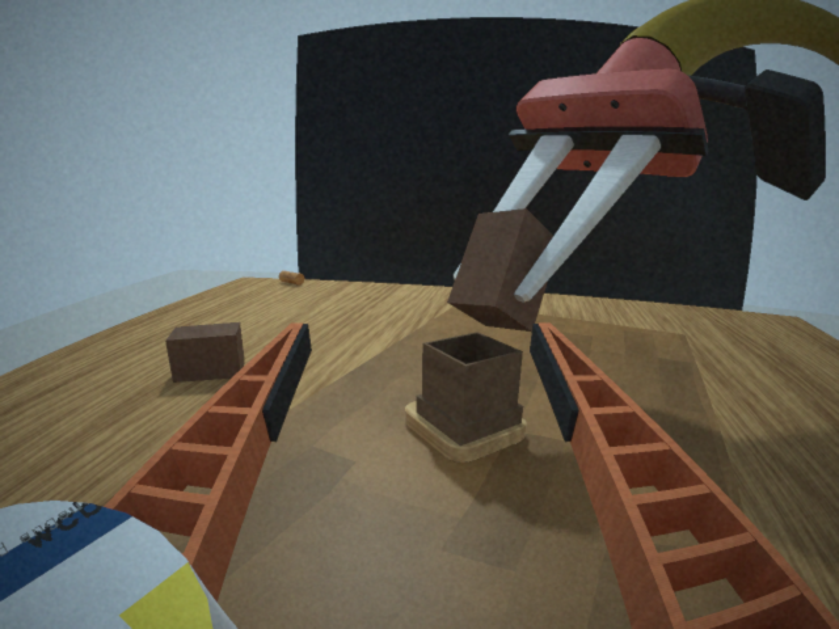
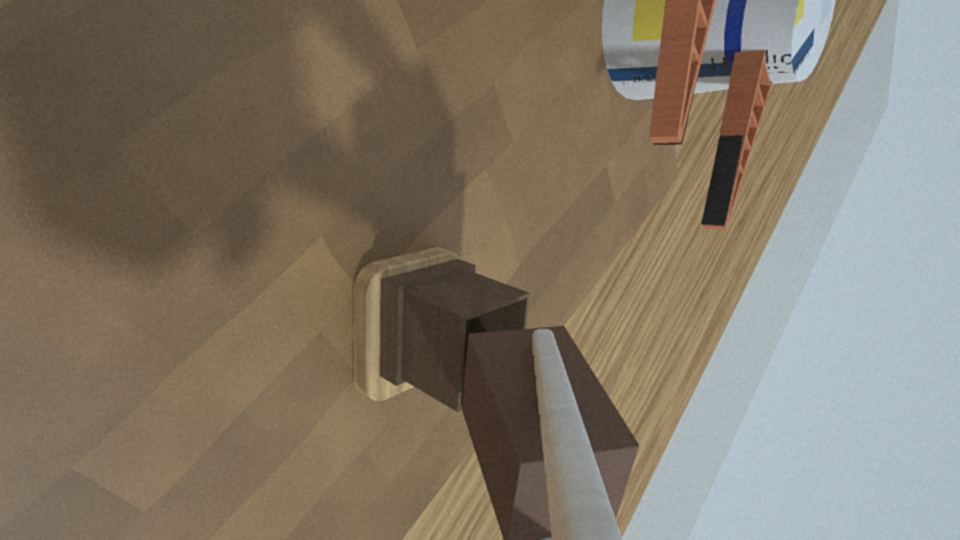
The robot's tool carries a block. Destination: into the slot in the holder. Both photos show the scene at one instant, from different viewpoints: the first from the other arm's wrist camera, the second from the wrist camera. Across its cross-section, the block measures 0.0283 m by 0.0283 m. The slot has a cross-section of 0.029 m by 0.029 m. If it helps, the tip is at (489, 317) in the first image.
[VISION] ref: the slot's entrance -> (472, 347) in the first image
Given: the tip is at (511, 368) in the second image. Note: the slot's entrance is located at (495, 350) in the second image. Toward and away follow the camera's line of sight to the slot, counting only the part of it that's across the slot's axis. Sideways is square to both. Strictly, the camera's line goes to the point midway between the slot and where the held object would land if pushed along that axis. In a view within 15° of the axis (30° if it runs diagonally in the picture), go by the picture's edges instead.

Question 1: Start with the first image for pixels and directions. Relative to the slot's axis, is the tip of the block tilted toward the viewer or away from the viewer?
Toward
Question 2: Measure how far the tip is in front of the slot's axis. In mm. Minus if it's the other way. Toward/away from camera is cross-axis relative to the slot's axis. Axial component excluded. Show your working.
The first image: tip at (489, 317), slot at (472, 347)
The second image: tip at (511, 368), slot at (495, 350)
Let g be the gap along the axis, d the offset away from the first image's camera, and s the offset to the right in the first image
s ≈ 7.1 mm
In the first image it looks 13.5 mm out along the axis: 0.94 g + 0.34 d - 0.01 s = 13.5
In the second image it looks 2.5 mm across the axis (down is positive): 0.99 d - 0.13 s = 2.5
Solving: g = 13.2 mm, d = 3.5 mm
Answer: -3.5
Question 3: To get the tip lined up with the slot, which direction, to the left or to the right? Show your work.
Tip at (489, 317), slot at (472, 347)
Gap along the axis ≈ 13.1 mm
Pushed straight in, it lands at (488, 345)
Its miss has a component of 15.9 px to the right
Scale that way ≈ 2.24 px/mm
Offset = 15.9 / 2.24 = 7.1 mm
Answer: Left
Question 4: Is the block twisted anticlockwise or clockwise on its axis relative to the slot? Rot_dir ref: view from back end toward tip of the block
Anticlockwise
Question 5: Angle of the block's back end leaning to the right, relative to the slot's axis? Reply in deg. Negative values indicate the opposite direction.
15
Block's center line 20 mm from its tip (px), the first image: (503, 276)
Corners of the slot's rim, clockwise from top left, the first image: (426, 343), (477, 333), (518, 350), (466, 364)
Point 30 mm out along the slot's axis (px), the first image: (475, 280)
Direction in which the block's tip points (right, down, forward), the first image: [-0.34, 0.92, -0.17]
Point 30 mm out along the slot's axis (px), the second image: (573, 387)
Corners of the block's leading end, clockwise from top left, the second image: (468, 333), (563, 325), (549, 398), (461, 409)
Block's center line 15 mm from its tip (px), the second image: (527, 403)
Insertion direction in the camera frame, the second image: [-0.74, -0.27, 0.62]
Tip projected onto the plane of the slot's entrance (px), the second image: (479, 352)
